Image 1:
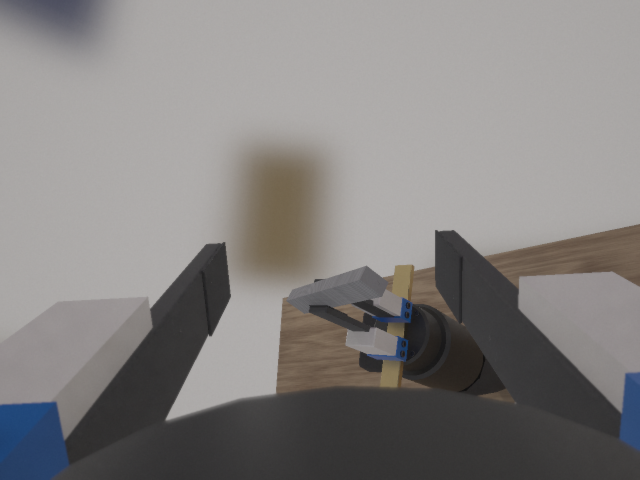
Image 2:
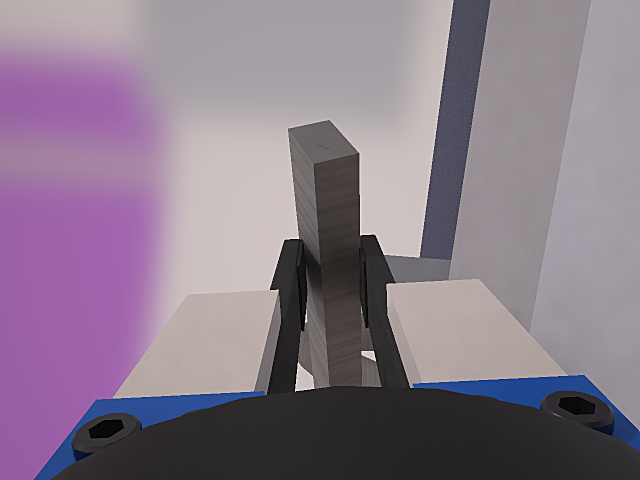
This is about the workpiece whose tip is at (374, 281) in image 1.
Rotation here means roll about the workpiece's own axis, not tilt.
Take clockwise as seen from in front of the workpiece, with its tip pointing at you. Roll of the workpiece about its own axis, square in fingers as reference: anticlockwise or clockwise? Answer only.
clockwise

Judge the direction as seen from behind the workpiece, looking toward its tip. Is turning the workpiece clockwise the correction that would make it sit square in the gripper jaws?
yes

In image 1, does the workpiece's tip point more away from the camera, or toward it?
toward

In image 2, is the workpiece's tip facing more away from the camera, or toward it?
away
